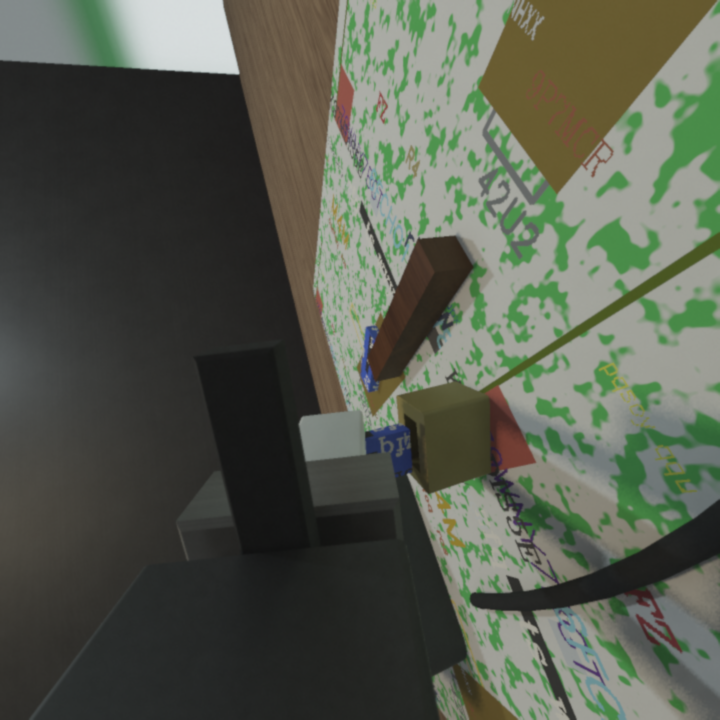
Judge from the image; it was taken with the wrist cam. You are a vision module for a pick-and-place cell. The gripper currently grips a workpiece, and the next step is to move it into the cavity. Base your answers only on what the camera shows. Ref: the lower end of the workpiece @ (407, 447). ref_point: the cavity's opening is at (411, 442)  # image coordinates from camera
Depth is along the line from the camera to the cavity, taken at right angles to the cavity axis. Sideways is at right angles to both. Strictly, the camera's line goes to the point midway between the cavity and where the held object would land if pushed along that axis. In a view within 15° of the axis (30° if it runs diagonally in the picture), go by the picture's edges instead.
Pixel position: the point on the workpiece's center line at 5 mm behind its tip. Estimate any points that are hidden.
(394, 450)
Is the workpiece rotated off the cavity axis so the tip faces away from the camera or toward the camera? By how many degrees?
2° away
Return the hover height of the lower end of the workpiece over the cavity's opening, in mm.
2
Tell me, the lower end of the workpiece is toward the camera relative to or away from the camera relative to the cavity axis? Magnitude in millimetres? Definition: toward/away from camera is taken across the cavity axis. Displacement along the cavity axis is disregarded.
2 mm away
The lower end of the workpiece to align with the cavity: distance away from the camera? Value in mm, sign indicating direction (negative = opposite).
-2
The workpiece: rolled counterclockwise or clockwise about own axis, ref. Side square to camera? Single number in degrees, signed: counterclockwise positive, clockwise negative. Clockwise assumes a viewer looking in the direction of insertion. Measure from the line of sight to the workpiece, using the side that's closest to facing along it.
-31
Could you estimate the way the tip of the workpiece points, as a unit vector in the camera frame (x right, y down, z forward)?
[0.94, -0.16, 0.30]
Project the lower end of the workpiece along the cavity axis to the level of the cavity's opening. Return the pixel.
(411, 446)
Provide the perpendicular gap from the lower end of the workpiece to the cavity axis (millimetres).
2
